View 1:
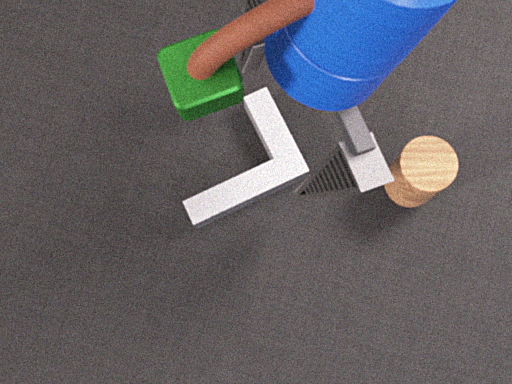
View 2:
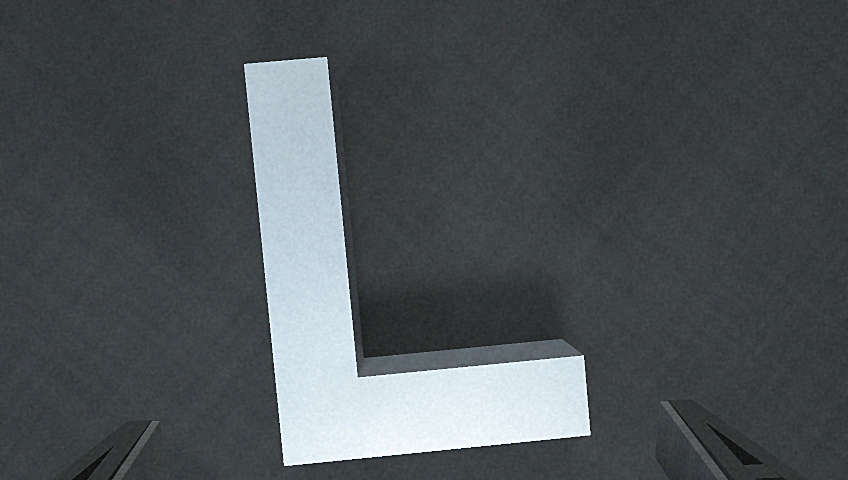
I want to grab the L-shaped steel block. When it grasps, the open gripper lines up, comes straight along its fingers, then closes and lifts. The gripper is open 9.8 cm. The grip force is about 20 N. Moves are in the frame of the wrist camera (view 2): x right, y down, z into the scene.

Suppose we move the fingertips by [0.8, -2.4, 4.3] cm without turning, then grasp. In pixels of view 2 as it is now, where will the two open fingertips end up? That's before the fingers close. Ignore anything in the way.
[262, 306] and [626, 293]

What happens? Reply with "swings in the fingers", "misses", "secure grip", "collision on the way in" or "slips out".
secure grip

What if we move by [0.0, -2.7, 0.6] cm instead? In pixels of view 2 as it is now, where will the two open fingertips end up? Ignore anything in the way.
[177, 307] and [646, 291]

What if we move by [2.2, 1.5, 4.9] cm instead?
[317, 442] and [669, 428]
